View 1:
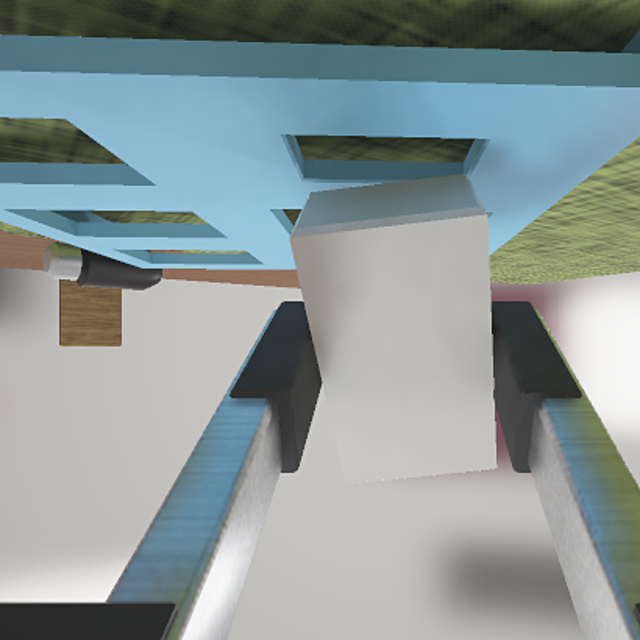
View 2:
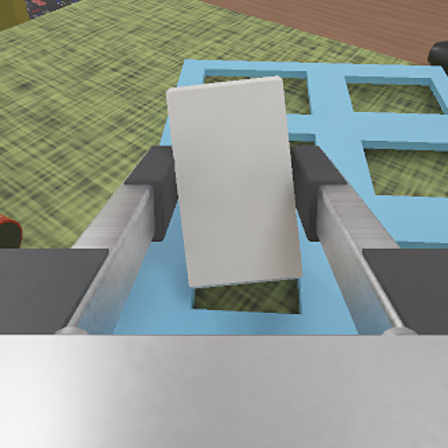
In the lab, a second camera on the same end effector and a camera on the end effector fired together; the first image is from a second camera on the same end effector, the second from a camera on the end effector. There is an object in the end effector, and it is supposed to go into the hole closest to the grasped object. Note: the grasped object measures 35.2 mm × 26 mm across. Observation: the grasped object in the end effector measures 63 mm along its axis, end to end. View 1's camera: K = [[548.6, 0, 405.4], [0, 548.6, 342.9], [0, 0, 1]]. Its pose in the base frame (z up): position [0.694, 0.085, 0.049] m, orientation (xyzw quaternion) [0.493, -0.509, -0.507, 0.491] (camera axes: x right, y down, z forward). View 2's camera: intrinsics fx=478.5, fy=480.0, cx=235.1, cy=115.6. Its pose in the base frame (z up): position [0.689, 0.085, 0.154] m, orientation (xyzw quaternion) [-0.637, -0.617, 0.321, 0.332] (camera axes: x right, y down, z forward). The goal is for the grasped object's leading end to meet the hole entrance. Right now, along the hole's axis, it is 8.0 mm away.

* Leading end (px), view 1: (386, 198)
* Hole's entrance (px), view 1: (385, 162)
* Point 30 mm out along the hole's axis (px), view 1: (385, 312)
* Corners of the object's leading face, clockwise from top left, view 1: (310, 192), (463, 173), (479, 206), (295, 228)
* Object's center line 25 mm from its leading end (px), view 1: (401, 312)
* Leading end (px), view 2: (246, 268)
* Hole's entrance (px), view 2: (247, 276)
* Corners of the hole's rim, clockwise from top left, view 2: (200, 243), (296, 247), (300, 313), (191, 307)
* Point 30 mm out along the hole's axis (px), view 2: (248, 215)
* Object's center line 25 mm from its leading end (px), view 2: (238, 195)
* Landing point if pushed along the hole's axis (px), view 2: (246, 283)
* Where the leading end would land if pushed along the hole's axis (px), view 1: (386, 157)
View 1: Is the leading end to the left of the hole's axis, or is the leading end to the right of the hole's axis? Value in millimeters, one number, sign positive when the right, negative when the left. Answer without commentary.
0
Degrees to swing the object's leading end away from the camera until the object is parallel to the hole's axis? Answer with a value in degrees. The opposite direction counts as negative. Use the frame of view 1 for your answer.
31
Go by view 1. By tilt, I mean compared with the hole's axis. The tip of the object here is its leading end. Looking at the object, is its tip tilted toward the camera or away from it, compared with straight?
toward
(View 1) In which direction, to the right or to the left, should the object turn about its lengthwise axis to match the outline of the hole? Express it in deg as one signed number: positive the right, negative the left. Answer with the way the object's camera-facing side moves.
3
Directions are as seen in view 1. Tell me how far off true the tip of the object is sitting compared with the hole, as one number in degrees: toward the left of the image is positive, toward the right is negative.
7°
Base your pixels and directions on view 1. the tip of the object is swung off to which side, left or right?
left
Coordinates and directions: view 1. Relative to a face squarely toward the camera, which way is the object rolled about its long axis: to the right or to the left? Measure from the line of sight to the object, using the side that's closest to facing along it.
Left
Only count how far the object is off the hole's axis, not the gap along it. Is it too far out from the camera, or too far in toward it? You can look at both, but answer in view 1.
Too far in toward the camera, 3 mm.
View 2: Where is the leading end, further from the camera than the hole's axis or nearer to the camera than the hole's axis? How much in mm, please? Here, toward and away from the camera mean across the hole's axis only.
3 mm nearer
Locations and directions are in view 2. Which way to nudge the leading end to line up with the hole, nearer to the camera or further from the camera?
Further
